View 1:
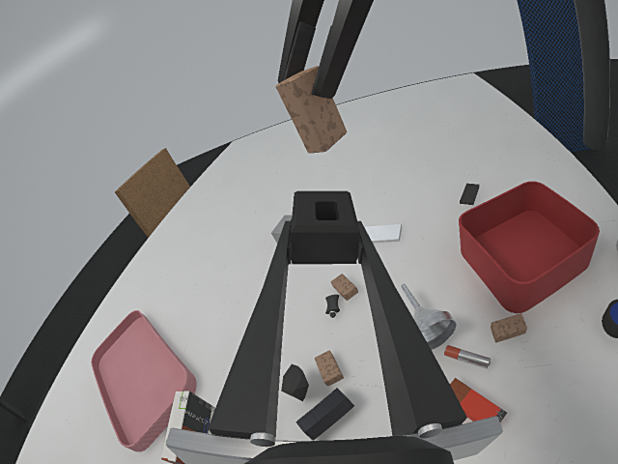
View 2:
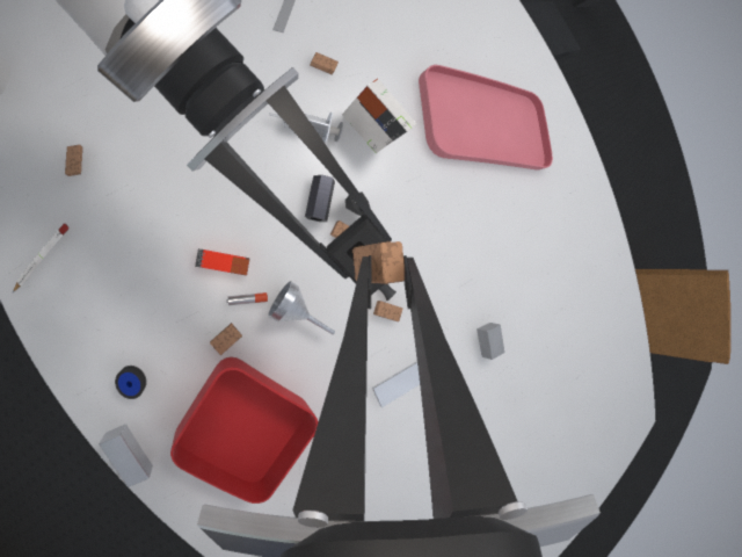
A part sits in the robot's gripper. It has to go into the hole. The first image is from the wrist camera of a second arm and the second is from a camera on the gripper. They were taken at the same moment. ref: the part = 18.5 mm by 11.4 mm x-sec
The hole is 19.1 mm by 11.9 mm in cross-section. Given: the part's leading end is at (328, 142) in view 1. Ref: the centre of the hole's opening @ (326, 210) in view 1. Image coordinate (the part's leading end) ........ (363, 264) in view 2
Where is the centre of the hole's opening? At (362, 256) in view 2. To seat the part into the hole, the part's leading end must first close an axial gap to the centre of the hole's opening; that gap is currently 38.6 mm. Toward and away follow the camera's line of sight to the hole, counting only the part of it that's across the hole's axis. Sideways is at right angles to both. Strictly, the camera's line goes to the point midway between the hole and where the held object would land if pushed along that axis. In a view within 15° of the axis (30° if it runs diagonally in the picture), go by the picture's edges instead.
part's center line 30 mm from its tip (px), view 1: (299, 80)
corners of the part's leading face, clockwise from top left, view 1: (308, 153), (329, 134), (347, 132), (326, 151)
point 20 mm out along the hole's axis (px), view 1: (328, 174)
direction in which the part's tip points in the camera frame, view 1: [0.40, 0.74, 0.53]
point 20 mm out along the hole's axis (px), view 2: (366, 265)
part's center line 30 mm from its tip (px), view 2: (390, 262)
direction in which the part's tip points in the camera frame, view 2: [-0.43, -0.01, 0.90]
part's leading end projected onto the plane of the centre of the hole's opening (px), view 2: (356, 247)
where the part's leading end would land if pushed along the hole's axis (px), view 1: (325, 217)

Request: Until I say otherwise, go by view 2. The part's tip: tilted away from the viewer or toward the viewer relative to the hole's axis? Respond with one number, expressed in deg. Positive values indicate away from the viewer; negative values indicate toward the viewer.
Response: +8

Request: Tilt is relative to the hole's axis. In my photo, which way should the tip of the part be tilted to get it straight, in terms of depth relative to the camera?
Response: Toward the camera

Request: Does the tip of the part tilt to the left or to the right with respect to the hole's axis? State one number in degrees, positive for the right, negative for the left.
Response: -23

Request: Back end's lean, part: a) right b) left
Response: a

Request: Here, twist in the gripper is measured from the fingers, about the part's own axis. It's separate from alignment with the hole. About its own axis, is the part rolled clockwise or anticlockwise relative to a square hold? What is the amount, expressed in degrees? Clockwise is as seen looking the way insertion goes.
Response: anticlockwise, 6°

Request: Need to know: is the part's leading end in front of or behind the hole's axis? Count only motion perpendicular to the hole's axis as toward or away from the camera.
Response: in front

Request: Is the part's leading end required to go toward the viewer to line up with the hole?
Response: no

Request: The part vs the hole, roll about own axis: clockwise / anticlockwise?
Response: clockwise
